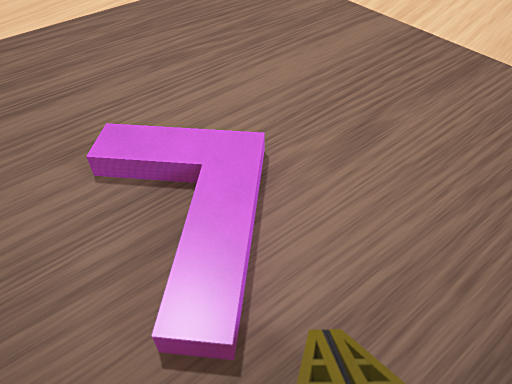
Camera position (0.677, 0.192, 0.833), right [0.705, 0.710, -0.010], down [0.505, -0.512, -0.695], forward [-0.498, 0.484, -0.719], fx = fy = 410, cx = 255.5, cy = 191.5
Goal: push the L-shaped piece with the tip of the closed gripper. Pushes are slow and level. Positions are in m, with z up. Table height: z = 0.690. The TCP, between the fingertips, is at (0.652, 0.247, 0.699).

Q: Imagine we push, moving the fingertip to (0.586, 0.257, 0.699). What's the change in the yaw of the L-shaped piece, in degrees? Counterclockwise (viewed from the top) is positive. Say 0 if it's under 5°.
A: -11
